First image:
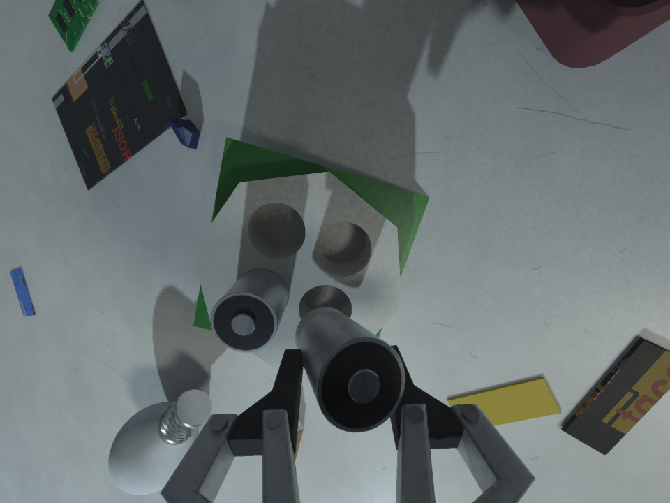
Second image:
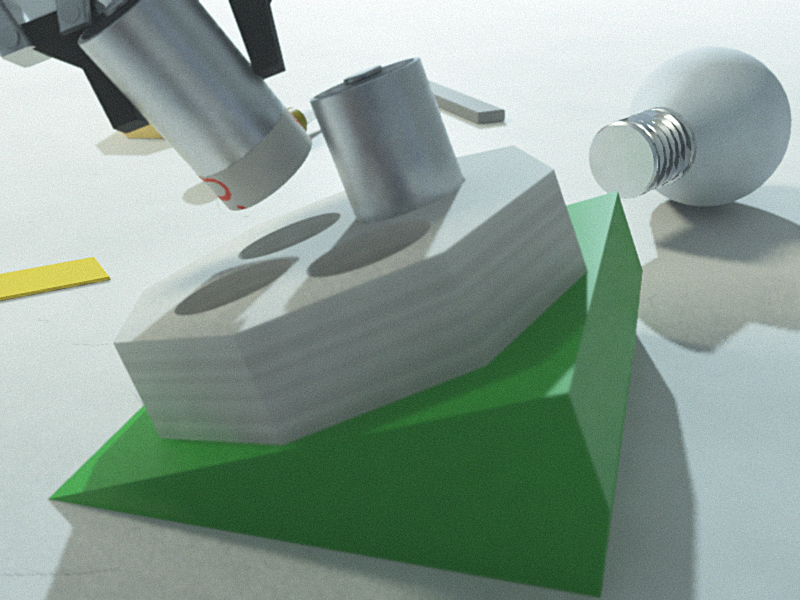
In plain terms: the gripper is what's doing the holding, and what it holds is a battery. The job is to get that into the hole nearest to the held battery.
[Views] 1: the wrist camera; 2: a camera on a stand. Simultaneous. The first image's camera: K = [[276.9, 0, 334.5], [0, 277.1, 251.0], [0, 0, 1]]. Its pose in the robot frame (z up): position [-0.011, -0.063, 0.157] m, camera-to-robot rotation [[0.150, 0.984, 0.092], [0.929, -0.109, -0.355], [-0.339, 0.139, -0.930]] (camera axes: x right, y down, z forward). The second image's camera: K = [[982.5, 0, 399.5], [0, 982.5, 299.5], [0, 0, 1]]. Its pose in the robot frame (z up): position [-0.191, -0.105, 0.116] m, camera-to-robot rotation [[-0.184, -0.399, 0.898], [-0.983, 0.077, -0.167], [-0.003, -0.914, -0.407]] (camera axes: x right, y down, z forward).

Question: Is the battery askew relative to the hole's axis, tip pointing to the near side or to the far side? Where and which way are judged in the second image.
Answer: Far side
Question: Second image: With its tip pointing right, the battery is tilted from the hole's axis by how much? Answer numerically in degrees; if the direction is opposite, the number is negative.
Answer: 17
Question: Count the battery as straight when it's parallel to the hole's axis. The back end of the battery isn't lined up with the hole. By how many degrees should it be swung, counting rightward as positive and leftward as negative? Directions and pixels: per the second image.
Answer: +17°
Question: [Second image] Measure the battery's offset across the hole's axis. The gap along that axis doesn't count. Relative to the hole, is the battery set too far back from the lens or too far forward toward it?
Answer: Too far back from the lens, 5 mm.
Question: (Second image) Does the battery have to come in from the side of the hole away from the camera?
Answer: Yes
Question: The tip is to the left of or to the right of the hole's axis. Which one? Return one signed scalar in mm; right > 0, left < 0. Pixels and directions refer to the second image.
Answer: 1
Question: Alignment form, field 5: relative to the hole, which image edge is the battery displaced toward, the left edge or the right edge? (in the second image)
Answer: Right edge
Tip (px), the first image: (323, 335)
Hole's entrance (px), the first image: (325, 310)
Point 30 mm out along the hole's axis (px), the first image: (323, 345)
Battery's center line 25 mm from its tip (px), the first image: (338, 354)
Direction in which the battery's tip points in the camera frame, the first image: [-0.25, 0.03, 0.97]
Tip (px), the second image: (269, 173)
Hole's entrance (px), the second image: (289, 235)
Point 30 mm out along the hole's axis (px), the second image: (238, 116)
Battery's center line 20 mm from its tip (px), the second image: (215, 109)
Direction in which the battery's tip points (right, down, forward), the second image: [0.56, 0.66, 0.50]
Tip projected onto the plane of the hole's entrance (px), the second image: (293, 229)
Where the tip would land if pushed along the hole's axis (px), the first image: (324, 319)
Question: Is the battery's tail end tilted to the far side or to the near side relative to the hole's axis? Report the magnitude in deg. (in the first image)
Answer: Near side, 17°
